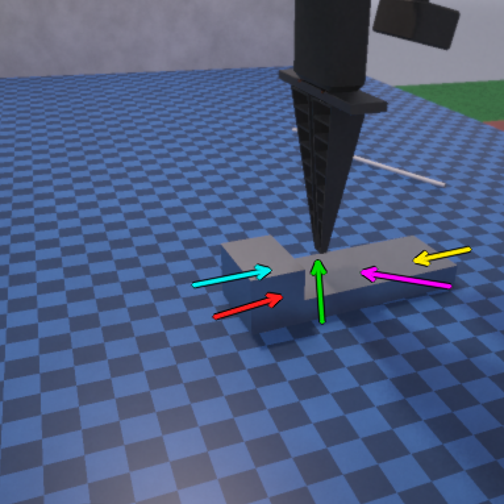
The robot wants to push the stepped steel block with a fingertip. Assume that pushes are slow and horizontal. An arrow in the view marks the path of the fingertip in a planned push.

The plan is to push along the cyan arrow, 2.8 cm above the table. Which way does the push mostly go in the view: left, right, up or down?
right

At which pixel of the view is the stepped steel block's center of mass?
[324, 277]

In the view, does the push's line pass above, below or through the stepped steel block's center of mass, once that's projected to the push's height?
Through it

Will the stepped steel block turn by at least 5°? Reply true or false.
false
